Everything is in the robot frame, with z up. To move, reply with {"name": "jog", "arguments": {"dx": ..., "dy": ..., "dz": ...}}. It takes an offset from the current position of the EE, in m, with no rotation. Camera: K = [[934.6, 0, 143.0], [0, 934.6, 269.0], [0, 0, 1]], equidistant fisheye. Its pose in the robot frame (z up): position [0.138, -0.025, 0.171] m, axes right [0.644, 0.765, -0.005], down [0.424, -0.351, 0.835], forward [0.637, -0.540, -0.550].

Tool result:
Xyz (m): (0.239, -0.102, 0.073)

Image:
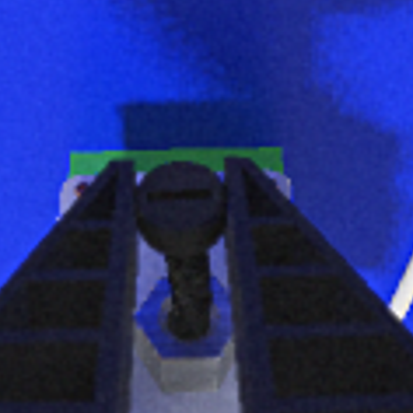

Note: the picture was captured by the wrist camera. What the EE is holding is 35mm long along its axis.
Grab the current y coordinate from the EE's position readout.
-0.102
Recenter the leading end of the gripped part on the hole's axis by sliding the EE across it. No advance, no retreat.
{"name": "jog", "arguments": {"dx": 0.000, "dy": -0.001, "dz": 0.000}}
